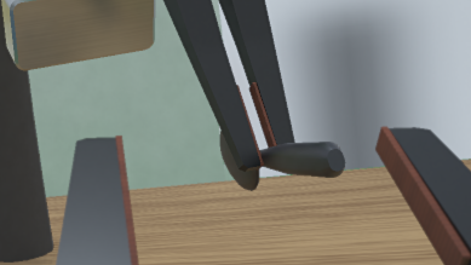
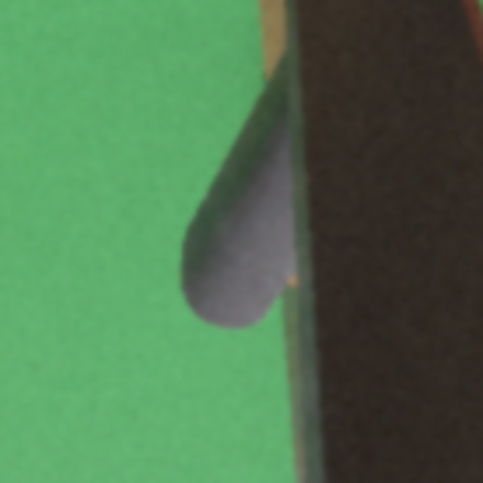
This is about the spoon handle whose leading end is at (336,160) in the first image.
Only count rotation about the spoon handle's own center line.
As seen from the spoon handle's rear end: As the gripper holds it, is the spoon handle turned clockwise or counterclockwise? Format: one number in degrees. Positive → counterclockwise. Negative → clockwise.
-9.9
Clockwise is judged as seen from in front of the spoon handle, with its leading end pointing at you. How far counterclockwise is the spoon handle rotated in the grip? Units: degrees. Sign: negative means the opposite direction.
9.9
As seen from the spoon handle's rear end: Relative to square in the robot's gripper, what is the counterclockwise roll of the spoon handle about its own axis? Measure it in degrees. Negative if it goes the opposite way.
-9.9
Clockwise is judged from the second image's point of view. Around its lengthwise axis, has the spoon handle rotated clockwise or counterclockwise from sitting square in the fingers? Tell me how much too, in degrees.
9.9 degrees clockwise
